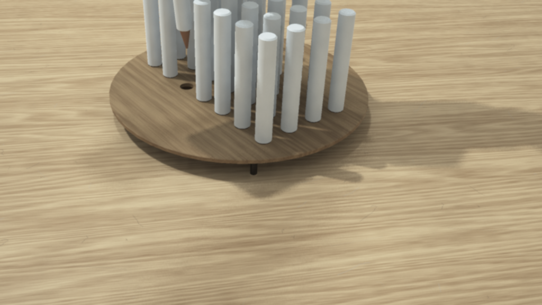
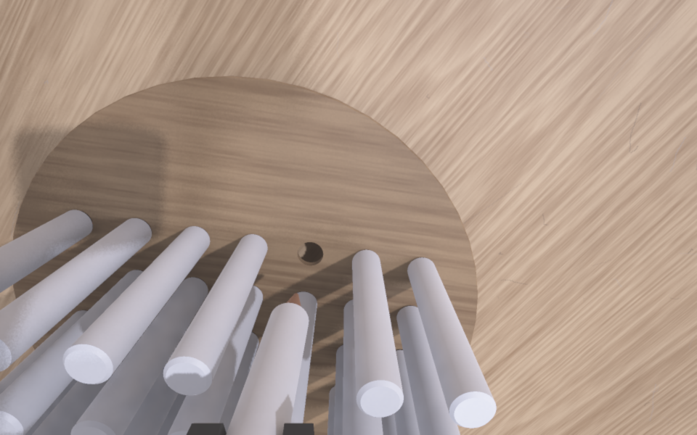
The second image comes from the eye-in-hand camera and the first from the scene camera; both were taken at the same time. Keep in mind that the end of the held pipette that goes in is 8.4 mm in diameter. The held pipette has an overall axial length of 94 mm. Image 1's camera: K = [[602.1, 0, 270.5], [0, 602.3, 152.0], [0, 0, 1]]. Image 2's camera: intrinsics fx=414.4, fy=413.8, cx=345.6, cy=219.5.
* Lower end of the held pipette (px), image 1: [187, 48]
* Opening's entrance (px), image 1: [186, 86]
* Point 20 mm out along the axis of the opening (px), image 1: [185, 63]
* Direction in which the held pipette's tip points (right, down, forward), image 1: [0.02, 0.78, 0.63]
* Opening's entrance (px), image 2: [310, 253]
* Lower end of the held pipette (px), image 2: [296, 295]
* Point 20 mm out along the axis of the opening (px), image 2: [305, 276]
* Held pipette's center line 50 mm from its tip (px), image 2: [269, 391]
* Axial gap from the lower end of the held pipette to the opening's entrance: 33.6 mm
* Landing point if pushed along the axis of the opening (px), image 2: [305, 253]
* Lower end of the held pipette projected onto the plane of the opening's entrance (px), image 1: [188, 87]
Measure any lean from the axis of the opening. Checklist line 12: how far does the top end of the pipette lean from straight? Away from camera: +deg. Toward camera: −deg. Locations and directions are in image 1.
-4°
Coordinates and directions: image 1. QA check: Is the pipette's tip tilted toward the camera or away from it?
The tip is tilted 4° away from the camera.
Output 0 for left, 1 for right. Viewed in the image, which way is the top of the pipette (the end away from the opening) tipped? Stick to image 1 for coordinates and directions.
0
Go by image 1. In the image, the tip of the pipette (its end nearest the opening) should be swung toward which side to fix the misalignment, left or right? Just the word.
left
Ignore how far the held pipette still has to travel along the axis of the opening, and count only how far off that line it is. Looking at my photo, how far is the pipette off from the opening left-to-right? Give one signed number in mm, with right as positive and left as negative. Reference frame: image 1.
+1.3 mm
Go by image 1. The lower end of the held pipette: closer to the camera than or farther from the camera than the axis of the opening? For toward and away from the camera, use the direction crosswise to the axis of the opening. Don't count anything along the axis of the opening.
Closer
